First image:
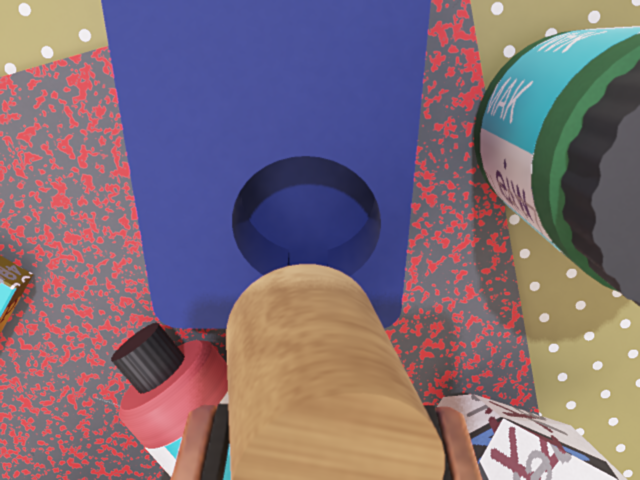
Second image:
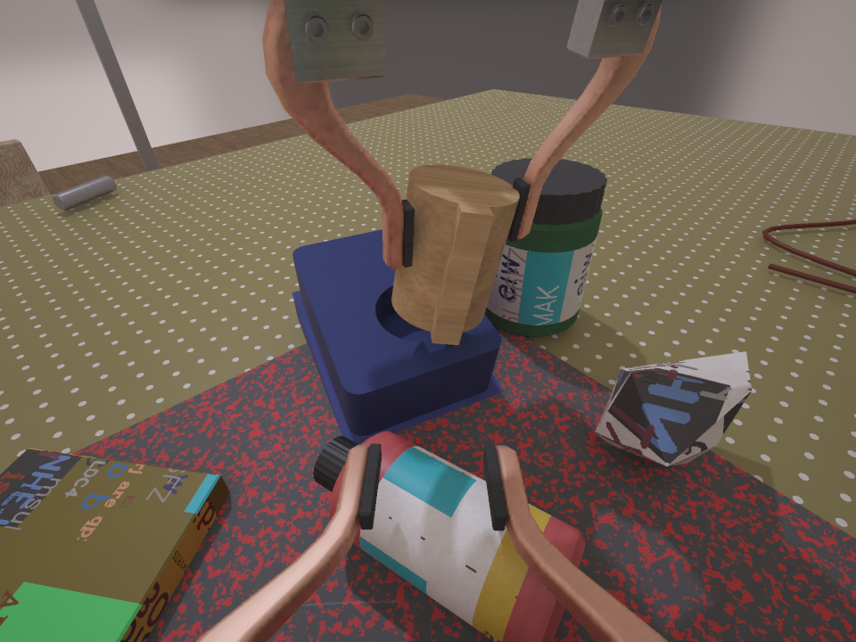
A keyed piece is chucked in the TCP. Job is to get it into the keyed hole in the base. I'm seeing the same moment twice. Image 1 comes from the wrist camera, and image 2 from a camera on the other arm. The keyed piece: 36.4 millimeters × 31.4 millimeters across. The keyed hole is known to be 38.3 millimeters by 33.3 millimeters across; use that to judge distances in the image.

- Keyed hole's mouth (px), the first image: (306,226)
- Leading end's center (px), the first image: (301,332)
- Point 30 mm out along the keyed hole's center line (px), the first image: (302,305)
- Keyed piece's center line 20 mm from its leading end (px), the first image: (317,391)
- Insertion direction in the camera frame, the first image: [0.00, -0.49, 0.87]
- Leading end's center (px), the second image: (438,304)
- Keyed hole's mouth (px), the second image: (418,308)
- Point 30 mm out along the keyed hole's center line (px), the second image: (422,246)
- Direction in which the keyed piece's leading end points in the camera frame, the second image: [-0.17, 0.79, 0.59]
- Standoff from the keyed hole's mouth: 17.5 mm
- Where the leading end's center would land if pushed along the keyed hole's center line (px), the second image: (434,338)
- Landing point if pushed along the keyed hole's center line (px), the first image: (304,285)
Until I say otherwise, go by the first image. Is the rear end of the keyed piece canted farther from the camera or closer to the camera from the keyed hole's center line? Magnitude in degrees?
7° closer
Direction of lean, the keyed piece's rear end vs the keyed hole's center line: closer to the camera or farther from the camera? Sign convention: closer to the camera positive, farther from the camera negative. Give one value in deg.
7
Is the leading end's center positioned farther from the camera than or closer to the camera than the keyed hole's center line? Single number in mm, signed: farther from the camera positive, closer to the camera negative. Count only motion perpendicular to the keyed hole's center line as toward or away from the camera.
15.9
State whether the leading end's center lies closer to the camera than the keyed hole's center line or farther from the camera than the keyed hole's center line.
Farther
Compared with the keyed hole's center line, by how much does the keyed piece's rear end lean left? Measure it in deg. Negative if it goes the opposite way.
-9
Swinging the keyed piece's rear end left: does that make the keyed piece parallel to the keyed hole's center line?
Yes
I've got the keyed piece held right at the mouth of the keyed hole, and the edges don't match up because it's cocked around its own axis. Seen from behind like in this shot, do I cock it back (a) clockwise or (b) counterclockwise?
b
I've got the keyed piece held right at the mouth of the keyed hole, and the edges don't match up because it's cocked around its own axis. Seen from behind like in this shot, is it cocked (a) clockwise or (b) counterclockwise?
a
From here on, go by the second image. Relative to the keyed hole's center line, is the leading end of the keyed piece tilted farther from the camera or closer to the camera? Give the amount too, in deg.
11° closer
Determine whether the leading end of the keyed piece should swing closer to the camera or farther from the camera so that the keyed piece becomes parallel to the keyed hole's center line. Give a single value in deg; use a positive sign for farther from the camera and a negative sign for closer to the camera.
11
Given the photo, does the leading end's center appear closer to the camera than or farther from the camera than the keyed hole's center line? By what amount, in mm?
14.3 mm closer
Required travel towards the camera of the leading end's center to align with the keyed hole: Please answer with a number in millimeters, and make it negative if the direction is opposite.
-14.3
